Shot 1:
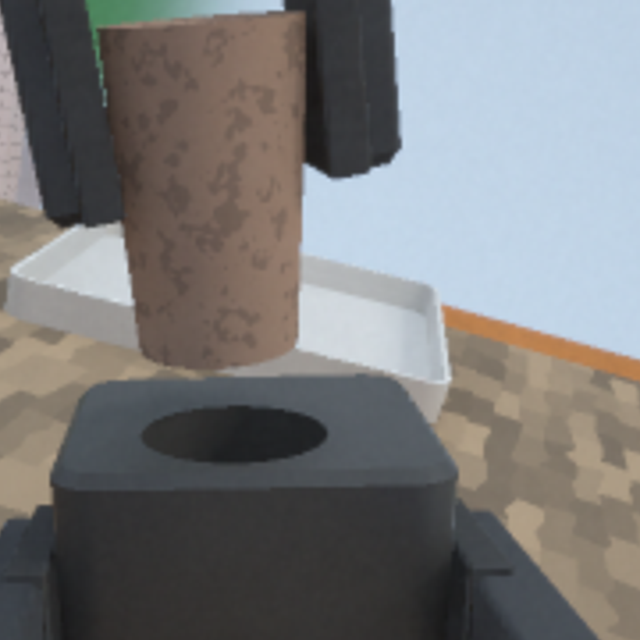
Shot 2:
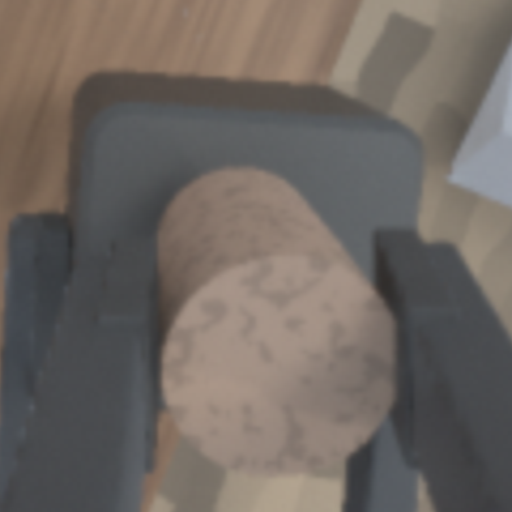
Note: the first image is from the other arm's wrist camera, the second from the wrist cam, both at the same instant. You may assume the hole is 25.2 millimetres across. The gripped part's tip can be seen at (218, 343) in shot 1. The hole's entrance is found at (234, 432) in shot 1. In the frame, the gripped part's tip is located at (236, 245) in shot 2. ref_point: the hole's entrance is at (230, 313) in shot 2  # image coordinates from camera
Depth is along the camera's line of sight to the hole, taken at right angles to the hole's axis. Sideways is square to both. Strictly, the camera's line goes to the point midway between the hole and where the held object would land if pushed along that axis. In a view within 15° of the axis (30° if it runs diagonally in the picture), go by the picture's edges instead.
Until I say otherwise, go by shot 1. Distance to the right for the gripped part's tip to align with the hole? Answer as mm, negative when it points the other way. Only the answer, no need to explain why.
2

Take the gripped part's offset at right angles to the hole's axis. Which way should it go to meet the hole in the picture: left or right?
Right

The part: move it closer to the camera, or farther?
Closer

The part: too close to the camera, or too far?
Too far

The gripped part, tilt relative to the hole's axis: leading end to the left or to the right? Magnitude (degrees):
2° right

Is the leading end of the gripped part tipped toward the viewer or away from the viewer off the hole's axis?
away

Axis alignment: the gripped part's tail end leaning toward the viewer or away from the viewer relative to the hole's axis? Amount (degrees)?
5° toward

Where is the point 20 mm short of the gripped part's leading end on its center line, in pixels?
(210, 199)

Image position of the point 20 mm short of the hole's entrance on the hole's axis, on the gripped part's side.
(232, 283)

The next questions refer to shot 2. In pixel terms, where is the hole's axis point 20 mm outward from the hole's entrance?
(254, 357)

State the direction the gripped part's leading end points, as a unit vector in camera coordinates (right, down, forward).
[-0.05, -0.31, 0.95]

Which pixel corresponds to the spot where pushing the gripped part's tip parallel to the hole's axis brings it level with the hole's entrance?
(226, 230)

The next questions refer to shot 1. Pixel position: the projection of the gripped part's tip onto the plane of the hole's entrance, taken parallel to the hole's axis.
(219, 406)

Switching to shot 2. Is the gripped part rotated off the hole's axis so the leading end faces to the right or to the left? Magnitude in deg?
5° right
